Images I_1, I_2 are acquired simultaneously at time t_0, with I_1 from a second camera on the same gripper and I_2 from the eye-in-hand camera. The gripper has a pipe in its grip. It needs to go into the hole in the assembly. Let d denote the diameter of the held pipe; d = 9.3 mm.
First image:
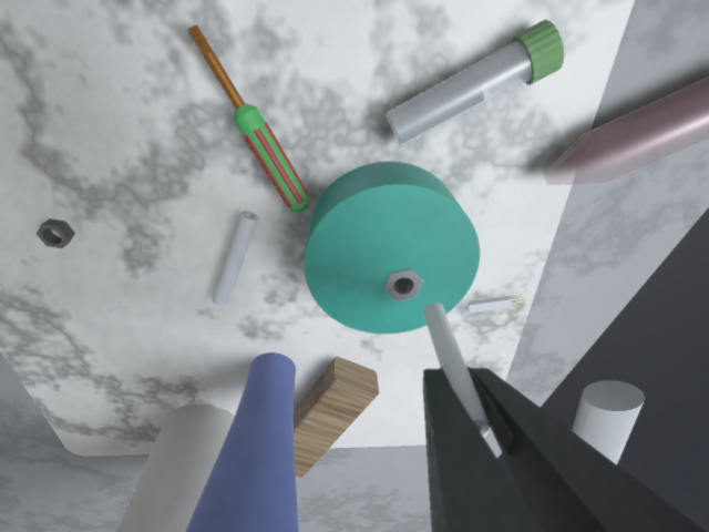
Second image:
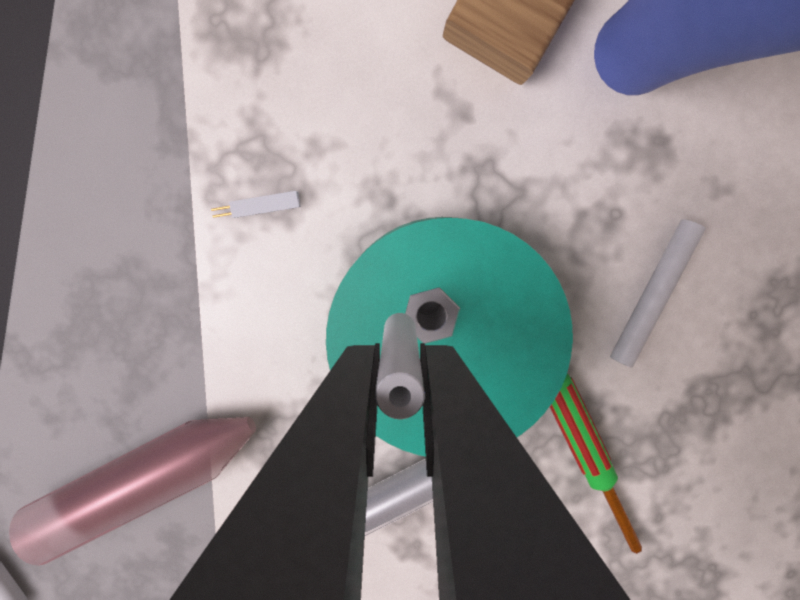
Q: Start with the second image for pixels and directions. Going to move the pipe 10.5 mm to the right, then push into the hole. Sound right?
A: Yes. It's already straight, so go ahead.
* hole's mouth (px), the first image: x=403, y=286
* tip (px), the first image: x=433, y=310
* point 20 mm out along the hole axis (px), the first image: x=410, y=312
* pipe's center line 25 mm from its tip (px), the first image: x=447, y=351
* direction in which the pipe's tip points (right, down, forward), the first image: [-0.05, -0.53, 0.84]
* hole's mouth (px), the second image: x=431, y=316
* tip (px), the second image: x=399, y=328
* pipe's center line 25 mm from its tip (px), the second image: x=399, y=350
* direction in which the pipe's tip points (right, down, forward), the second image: [0.00, -0.17, 0.99]
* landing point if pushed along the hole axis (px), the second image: x=399, y=315
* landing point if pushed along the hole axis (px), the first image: x=424, y=286

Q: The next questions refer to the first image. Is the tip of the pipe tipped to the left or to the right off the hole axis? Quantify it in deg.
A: 0.0 degrees
